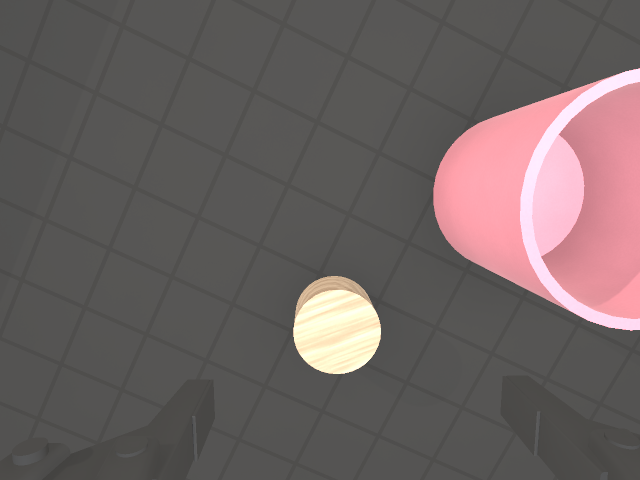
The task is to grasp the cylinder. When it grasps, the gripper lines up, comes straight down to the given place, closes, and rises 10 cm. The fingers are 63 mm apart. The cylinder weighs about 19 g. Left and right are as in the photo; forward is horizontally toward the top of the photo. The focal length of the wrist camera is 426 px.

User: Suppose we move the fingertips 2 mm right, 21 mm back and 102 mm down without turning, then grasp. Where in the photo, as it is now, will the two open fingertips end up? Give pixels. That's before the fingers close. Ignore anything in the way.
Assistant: (269, 328) and (405, 327)

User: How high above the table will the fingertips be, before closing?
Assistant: 18 mm

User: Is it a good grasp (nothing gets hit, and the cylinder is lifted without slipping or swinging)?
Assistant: Yes.

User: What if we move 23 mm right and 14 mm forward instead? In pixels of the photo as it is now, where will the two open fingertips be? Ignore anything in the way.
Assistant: (321, 338) and (611, 335)

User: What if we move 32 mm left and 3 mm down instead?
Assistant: (72, 392) and (353, 388)

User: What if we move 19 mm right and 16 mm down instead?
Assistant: (304, 365) and (547, 363)

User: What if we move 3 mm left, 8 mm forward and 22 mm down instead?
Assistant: (222, 327) and (457, 325)

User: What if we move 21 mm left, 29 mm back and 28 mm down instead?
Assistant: (166, 442) and (382, 439)

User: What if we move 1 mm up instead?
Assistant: (212, 402) and (503, 398)
